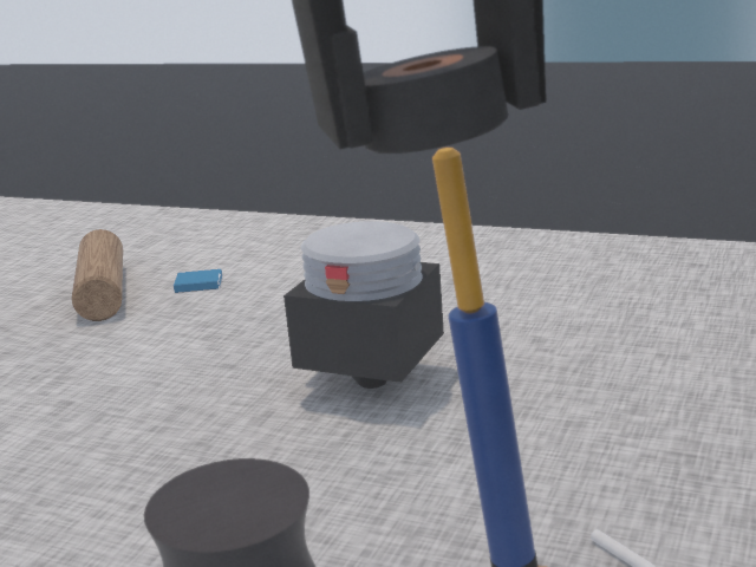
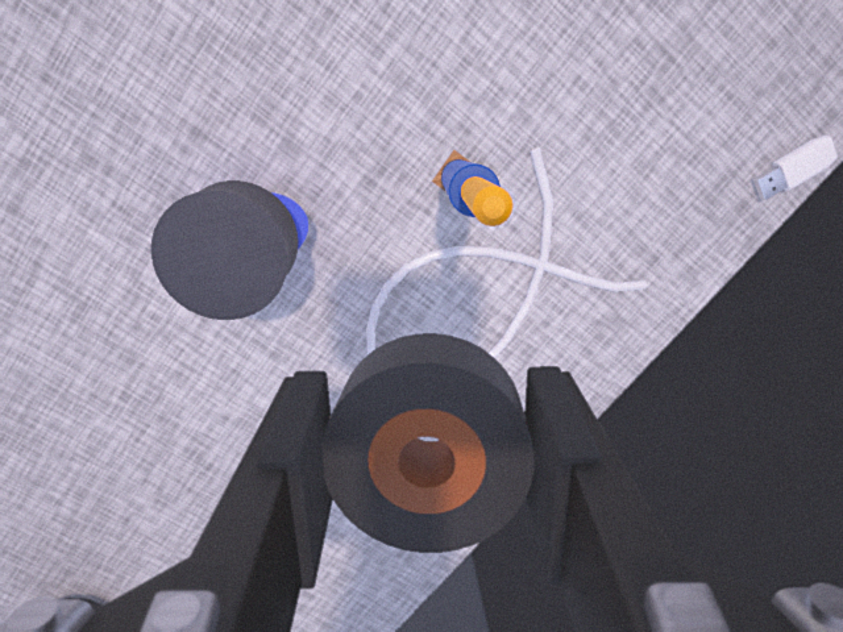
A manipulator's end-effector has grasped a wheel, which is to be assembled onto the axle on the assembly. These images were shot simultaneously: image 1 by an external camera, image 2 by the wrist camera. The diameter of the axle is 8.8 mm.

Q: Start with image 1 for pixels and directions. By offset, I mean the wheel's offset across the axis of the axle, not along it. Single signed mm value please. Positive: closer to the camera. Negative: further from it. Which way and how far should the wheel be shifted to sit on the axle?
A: -45.1

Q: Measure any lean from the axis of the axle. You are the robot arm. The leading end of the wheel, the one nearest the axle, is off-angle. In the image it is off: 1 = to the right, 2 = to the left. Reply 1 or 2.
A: 1

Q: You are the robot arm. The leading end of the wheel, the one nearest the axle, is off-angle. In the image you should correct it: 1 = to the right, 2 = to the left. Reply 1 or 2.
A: 2
